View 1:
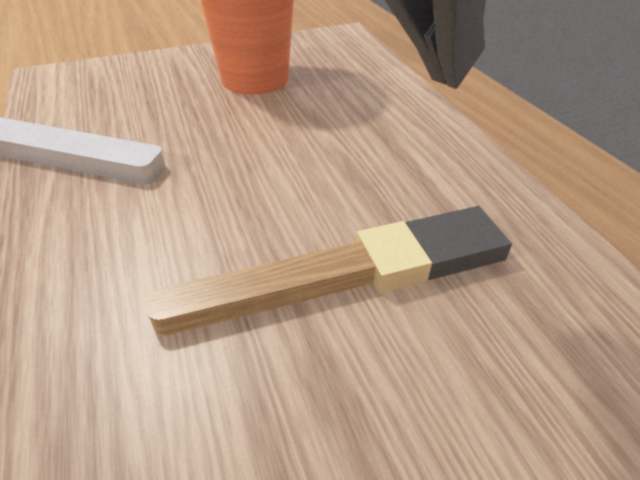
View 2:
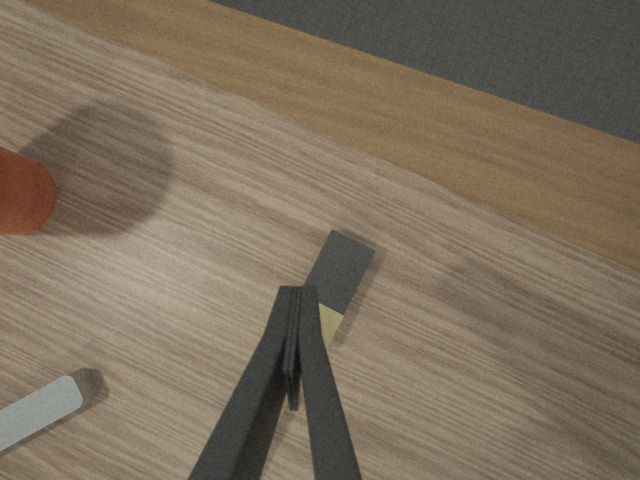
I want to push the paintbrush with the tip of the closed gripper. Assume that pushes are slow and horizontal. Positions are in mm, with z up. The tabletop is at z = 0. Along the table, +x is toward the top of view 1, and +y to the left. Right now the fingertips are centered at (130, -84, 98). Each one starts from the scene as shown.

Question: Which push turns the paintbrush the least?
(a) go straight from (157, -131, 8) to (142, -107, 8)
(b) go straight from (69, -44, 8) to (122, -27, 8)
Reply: (a)

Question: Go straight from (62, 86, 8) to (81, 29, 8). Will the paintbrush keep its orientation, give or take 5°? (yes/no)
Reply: yes

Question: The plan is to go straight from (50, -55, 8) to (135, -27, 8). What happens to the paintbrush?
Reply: It slides, and turns clockwise by about 35° (seen from above).

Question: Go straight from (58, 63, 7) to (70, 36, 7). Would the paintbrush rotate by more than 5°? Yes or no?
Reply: No

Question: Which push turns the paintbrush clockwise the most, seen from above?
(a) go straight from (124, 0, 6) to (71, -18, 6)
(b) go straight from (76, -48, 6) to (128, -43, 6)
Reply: (b)
